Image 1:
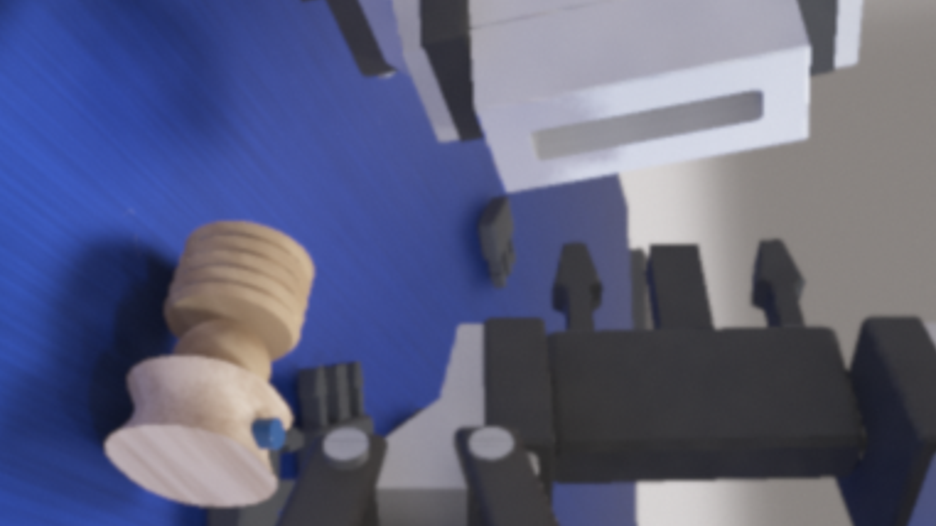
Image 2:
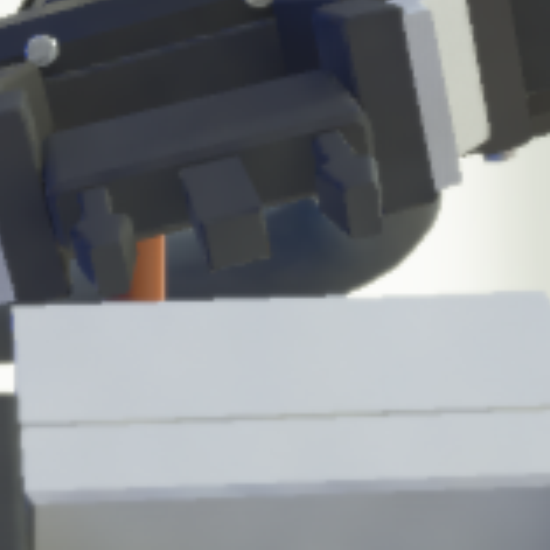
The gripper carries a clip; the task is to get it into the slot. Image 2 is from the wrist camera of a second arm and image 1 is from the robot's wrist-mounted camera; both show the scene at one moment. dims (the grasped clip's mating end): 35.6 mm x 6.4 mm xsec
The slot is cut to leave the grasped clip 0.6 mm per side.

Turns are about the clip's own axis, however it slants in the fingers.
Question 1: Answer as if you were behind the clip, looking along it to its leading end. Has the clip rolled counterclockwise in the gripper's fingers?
yes
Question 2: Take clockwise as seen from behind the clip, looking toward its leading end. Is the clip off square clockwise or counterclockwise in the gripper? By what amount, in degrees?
counterclockwise, 2 degrees
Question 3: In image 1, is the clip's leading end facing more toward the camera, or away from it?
away
